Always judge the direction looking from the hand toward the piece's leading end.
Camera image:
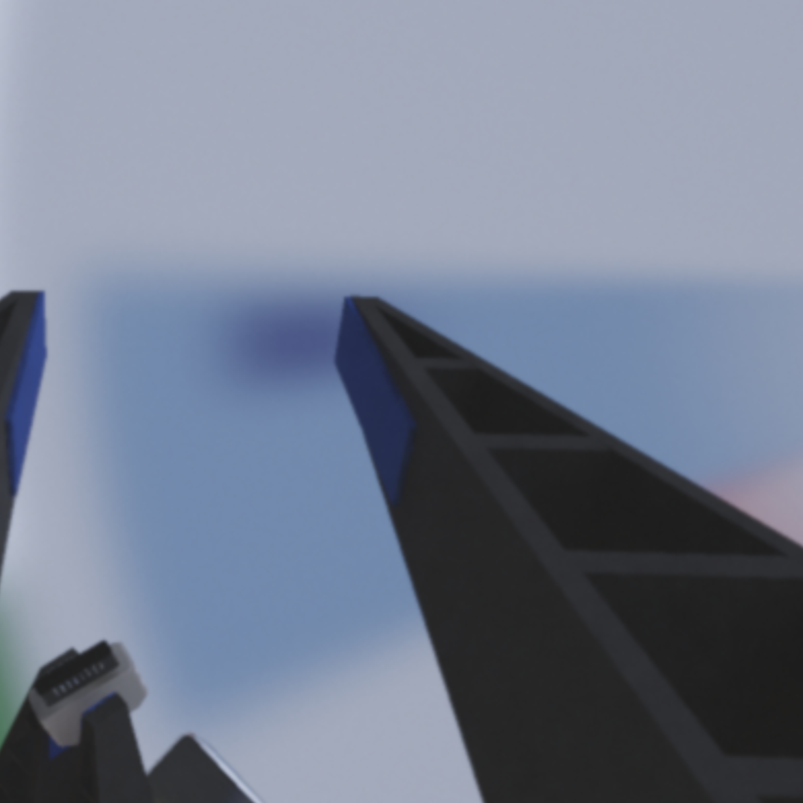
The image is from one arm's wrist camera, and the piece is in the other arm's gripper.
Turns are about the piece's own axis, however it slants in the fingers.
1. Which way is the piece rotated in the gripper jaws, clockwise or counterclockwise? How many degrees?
counterclockwise, 14°
